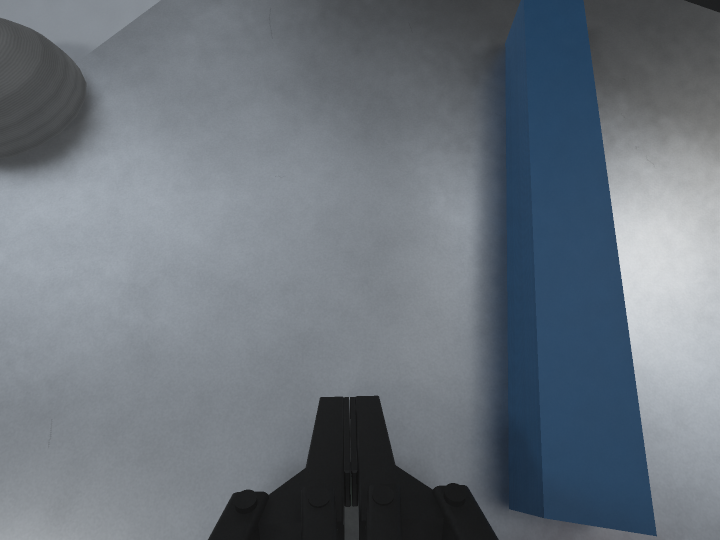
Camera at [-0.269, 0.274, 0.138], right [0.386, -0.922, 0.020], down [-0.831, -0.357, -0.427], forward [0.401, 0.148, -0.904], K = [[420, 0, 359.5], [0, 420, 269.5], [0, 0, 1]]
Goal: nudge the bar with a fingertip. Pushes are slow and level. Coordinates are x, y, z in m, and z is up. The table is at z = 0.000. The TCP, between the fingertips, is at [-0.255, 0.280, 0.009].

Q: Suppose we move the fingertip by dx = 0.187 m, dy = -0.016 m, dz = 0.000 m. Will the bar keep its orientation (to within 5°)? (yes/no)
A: no
